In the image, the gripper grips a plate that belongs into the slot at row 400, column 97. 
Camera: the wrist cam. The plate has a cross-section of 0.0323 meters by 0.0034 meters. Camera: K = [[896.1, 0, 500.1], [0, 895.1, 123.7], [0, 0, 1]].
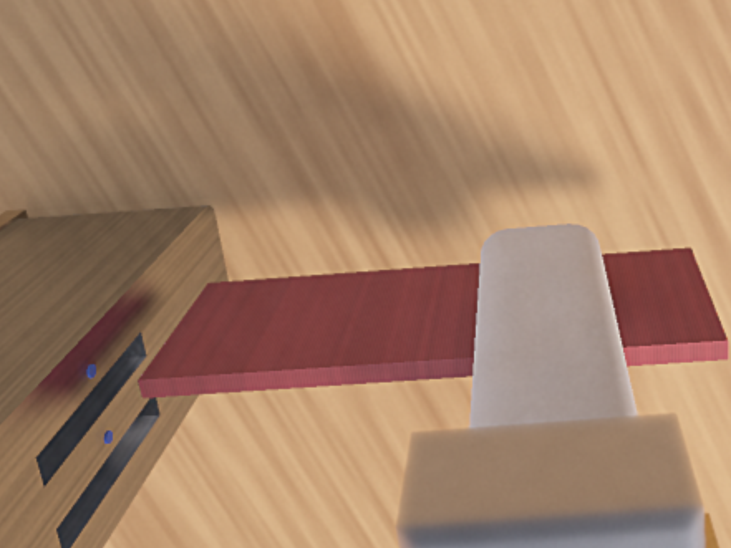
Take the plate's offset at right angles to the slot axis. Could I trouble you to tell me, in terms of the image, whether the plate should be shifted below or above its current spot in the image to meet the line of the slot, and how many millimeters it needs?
Below, 10 mm
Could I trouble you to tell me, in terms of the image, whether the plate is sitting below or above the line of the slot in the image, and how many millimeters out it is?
Above, 10 mm
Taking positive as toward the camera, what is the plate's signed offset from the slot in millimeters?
-16 mm
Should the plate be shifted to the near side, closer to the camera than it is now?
Yes
